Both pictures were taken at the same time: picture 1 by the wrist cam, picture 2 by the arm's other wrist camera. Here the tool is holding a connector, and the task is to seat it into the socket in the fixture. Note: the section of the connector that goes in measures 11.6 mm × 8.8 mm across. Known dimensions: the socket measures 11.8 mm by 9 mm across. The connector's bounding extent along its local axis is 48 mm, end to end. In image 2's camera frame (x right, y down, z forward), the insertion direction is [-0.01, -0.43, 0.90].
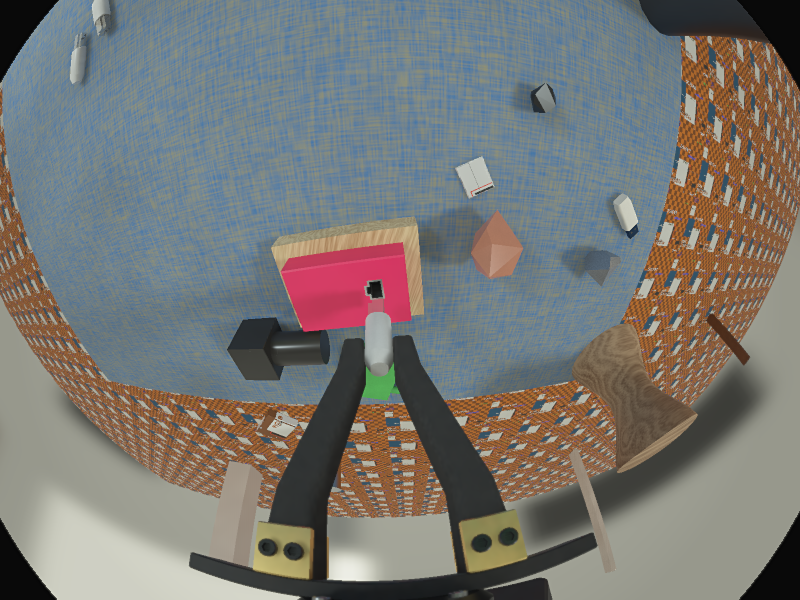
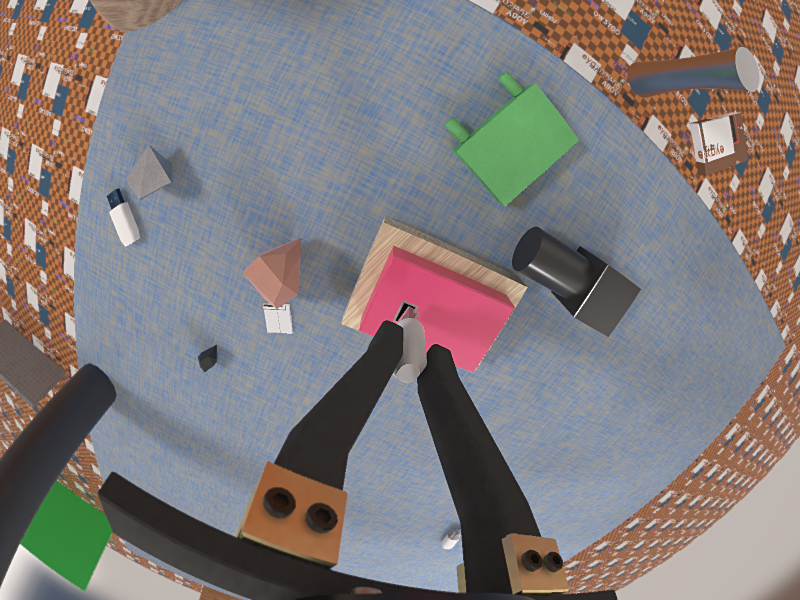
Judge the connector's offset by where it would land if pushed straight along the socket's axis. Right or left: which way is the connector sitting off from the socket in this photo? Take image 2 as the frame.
right

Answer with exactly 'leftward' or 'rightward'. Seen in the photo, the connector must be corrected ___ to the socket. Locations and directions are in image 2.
leftward

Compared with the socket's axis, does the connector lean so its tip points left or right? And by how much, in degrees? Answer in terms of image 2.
Right, 1 deg

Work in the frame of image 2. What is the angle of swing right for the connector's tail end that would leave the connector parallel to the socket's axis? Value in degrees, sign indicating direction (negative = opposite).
1

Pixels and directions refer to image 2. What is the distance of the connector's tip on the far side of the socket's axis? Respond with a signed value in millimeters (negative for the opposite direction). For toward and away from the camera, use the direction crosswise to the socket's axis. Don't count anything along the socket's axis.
-3.7

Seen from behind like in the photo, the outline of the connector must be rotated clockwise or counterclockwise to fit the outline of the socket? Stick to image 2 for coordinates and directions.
counterclockwise
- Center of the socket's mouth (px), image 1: (376, 289)
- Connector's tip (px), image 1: (377, 306)
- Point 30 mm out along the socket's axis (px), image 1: (374, 322)
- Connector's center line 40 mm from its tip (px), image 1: (379, 357)
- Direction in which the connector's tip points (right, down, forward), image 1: [-0.07, -0.58, 0.81]
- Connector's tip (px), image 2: (407, 317)
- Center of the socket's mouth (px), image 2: (405, 313)
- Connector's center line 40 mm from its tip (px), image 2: (408, 362)
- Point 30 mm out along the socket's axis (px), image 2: (406, 343)
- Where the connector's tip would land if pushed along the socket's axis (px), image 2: (407, 307)
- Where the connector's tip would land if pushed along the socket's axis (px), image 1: (378, 295)
